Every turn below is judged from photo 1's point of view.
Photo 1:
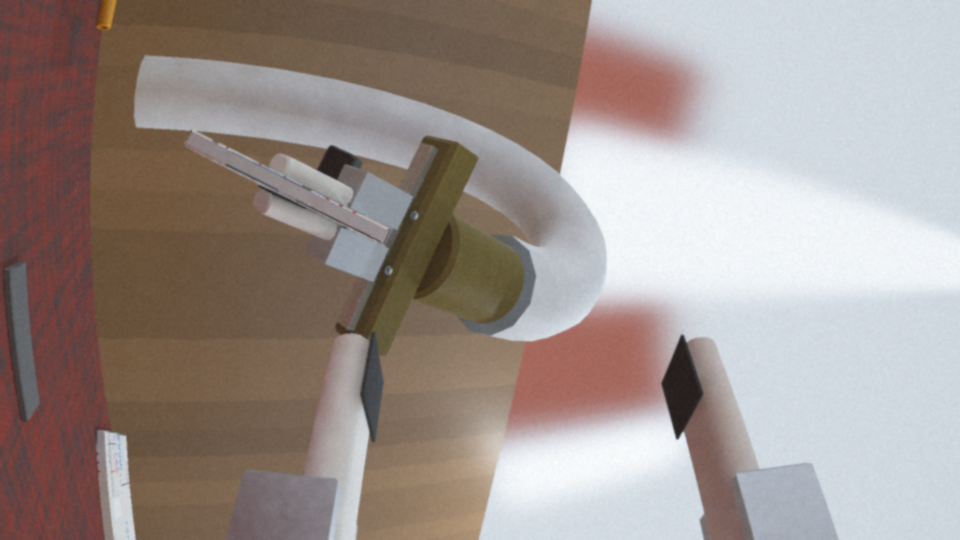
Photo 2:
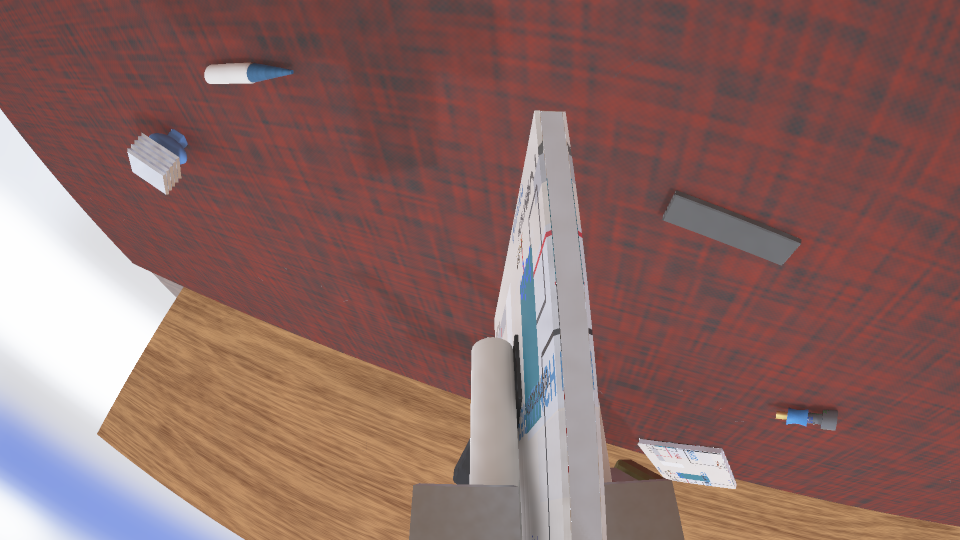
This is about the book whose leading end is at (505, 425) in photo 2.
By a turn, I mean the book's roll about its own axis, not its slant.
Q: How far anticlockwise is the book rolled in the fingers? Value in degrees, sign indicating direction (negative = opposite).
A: -1.4
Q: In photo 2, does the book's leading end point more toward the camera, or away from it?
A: away
